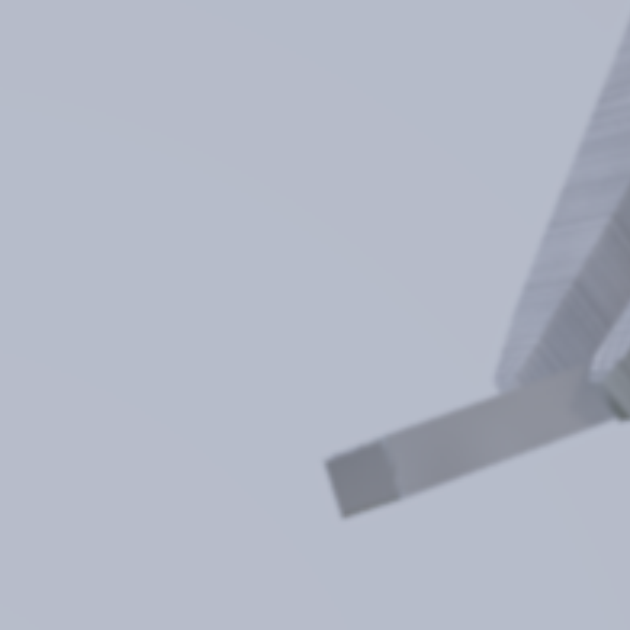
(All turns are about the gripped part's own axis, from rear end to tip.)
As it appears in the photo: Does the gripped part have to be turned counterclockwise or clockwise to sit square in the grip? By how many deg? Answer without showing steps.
clockwise, 10 degrees
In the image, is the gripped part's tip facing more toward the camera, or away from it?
toward
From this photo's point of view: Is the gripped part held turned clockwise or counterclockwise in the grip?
counterclockwise
